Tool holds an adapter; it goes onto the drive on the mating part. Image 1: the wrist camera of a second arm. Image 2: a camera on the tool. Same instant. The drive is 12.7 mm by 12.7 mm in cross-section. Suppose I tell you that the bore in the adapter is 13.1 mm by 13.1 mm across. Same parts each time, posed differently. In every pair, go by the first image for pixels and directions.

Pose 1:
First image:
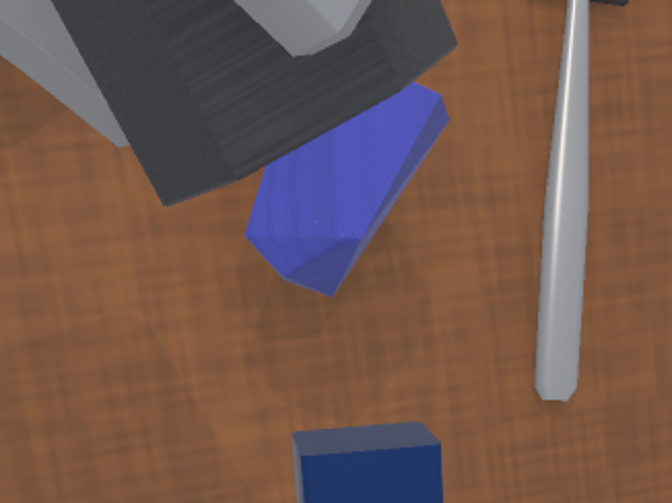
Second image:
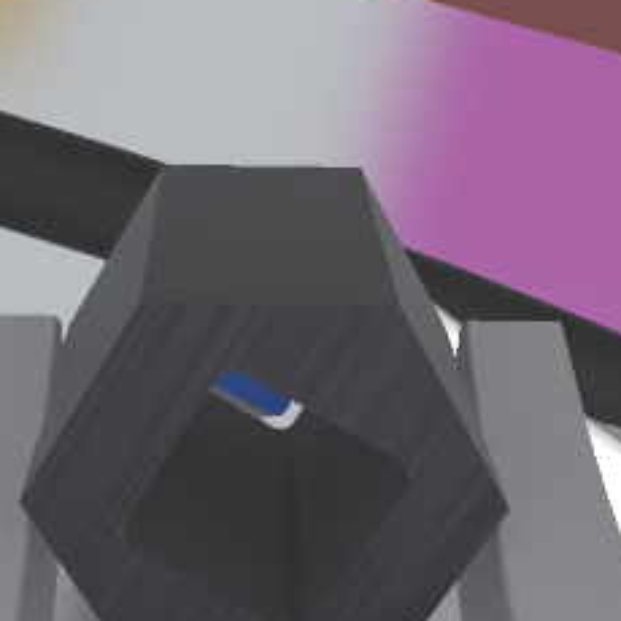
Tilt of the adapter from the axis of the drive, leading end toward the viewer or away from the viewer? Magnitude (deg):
8° away
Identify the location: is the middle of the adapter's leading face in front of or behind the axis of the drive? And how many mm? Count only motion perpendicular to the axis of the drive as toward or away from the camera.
1.7 mm behind
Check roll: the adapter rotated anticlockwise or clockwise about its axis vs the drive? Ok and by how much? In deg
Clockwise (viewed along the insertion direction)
3° clockwise
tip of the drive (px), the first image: [363, 437]
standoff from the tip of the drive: 27.0 mm

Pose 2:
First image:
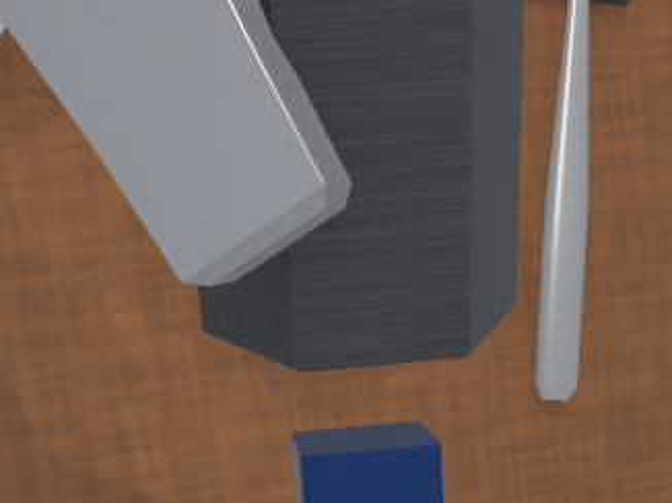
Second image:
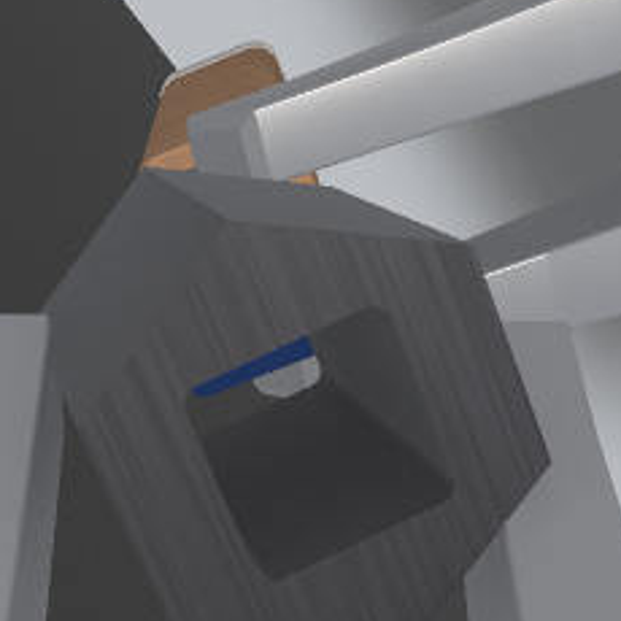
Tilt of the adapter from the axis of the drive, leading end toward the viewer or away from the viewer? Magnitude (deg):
12° away
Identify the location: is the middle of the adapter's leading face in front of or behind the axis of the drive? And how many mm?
1.5 mm behind
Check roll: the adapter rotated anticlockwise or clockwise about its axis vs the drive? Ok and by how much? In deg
1° anticlockwise
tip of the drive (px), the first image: [363, 437]
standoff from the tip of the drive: 10.4 mm

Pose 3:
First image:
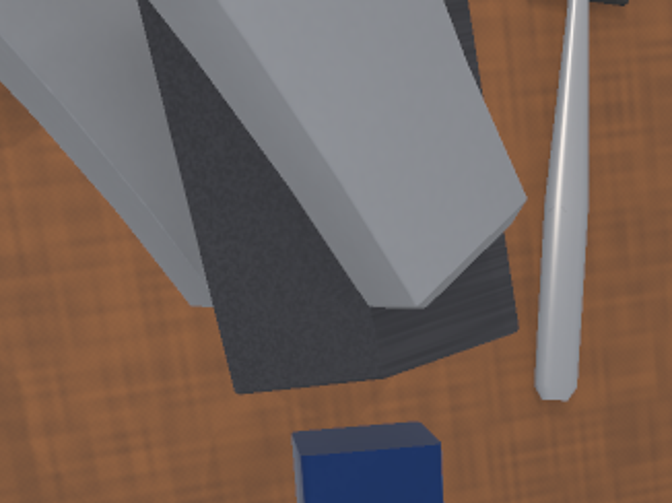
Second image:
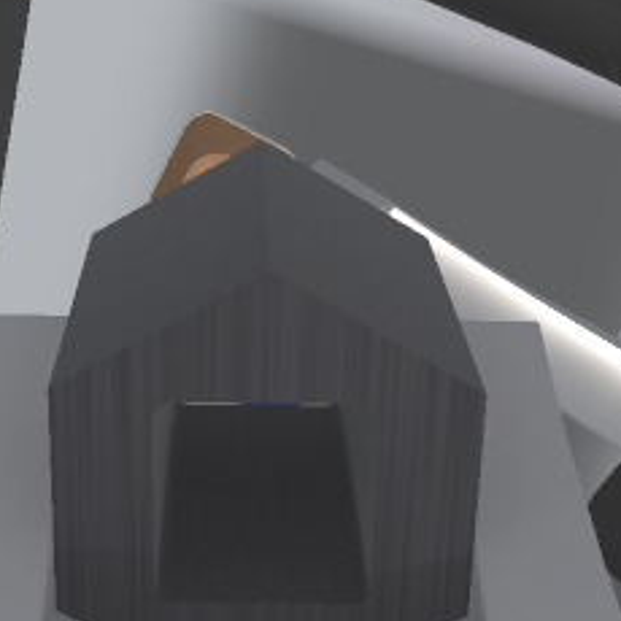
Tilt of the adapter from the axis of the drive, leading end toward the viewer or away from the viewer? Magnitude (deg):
3° away
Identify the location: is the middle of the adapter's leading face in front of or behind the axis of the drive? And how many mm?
0.9 mm behind
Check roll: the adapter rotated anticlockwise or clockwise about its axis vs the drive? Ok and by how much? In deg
27° anticlockwise
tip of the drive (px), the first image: [363, 437]
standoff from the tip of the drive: 7.8 mm

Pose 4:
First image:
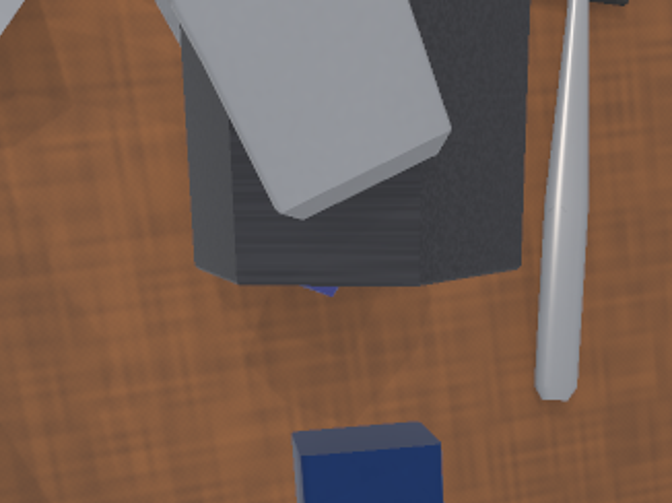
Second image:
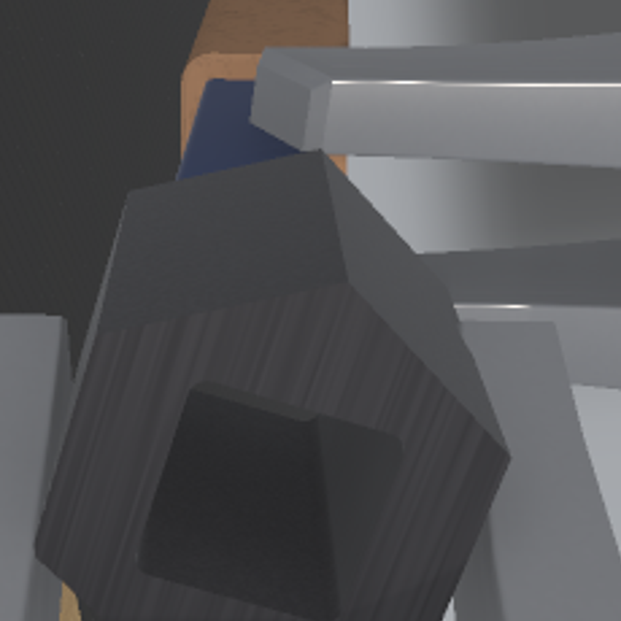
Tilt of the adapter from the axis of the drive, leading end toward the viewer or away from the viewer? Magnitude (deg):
3° away
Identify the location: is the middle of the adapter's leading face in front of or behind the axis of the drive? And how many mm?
1.9 mm in front
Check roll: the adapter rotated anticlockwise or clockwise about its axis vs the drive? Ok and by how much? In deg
17° clockwise
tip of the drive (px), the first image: [363, 437]
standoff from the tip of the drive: 15.2 mm
